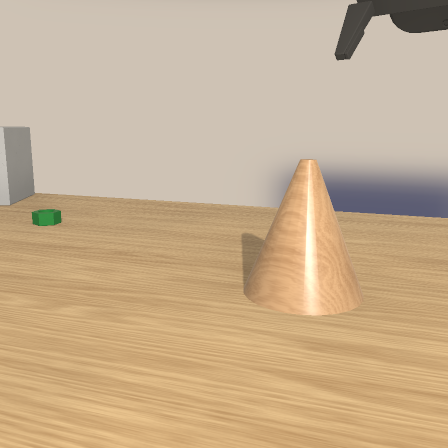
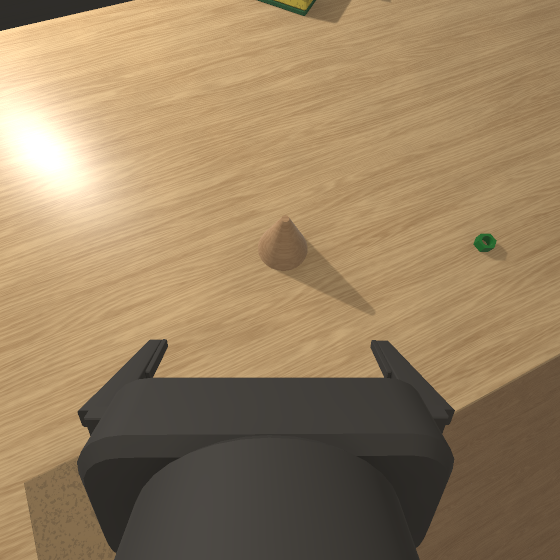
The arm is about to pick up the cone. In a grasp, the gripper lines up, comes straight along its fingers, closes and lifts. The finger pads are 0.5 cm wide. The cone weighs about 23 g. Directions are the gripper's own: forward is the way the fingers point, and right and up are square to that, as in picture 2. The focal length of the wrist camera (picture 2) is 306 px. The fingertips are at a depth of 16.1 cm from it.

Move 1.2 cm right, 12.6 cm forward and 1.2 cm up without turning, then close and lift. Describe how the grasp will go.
It slips out as the fingers close.

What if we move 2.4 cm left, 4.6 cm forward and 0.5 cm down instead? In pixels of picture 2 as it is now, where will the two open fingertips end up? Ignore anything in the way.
(154, 306) and (314, 307)

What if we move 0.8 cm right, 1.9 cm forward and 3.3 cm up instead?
(185, 270) and (383, 272)

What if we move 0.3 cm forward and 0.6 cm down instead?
(170, 348) and (367, 349)

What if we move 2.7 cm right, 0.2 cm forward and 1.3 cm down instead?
(222, 360) and (414, 360)
